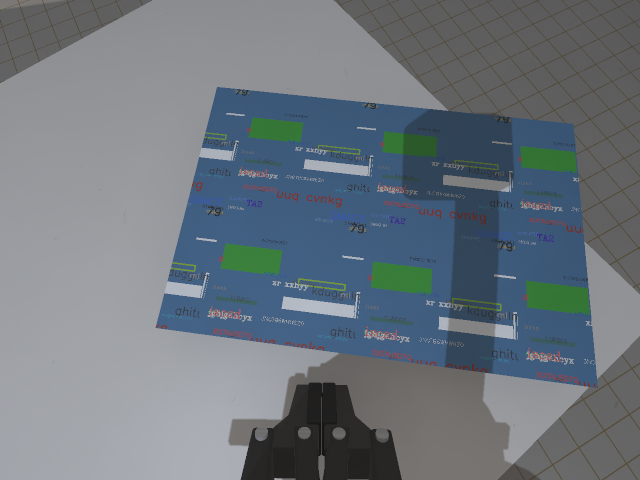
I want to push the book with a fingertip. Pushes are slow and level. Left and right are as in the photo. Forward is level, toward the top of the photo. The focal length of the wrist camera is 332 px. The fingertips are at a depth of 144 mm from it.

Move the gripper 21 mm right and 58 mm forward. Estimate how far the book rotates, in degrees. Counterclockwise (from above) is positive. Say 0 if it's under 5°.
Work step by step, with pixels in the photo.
The push goes from (321, 398) to (364, 267).
In the photo, it goes mostly up.
The center of mass is at (378, 224).
The push's line passes through the center of mass.
Pushing up, through the center of mass, slides it with almost no turn.
Answer: 0
